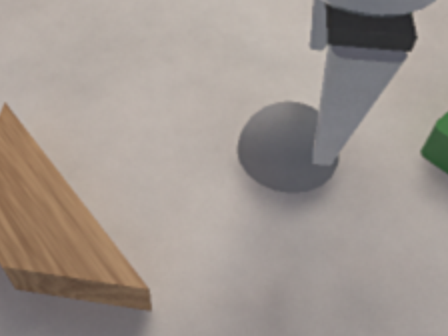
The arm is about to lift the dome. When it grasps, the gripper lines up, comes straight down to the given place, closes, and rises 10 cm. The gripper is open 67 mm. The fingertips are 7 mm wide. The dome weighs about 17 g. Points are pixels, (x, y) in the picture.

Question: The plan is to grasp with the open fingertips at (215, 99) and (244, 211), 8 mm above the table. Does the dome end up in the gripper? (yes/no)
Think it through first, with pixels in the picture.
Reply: Way in: clear.
Between the pads: nothing. They close 3 mm to the side of it.
Answer: no
